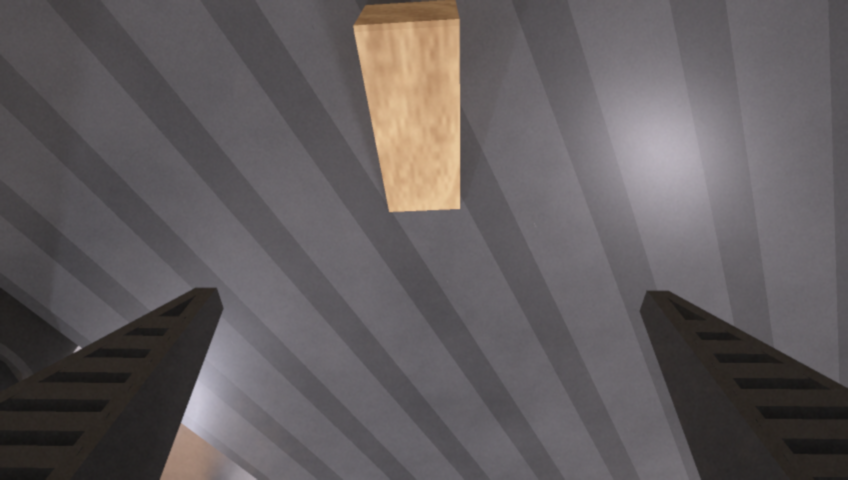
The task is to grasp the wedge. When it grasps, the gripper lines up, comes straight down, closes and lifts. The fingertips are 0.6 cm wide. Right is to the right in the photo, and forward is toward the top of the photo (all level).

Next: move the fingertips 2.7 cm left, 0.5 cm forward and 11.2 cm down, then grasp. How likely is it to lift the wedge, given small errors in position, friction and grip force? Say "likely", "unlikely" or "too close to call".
likely

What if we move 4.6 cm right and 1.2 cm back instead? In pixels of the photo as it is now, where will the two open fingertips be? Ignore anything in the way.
(434, 337) and (835, 340)

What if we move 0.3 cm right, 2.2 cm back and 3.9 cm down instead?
(292, 264) and (587, 265)

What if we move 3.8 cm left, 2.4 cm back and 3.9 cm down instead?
(162, 270) and (454, 272)

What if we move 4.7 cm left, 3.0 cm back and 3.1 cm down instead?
(126, 299) and (422, 301)

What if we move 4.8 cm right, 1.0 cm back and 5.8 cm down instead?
(439, 199) and (721, 200)

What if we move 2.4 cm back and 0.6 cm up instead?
(236, 390) and (625, 394)

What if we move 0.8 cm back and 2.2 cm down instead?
(258, 263) and (604, 265)
